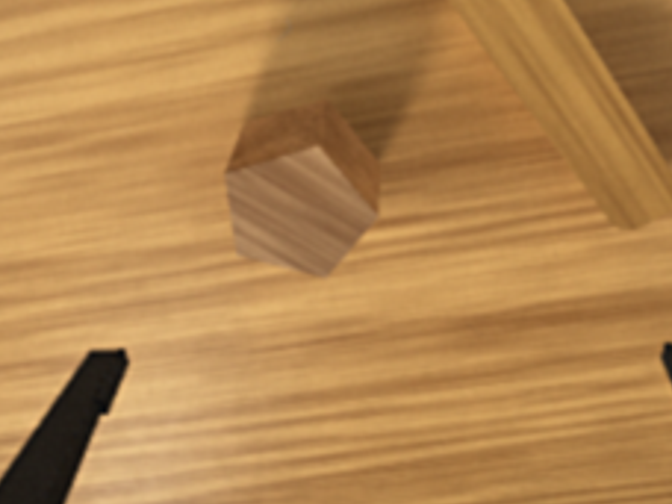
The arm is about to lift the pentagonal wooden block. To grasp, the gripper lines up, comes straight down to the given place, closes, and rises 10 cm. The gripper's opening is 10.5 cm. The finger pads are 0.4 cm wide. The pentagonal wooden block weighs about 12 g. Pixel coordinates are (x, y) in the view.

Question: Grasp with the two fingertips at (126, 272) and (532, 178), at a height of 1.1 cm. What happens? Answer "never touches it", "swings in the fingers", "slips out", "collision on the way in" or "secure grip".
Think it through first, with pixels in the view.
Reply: Way in: clear.
The fingers overlap it by 1.4 cm from their tips.
They meet a corner or a slope.
That's too steep for friction to hold.
Answer: slips out
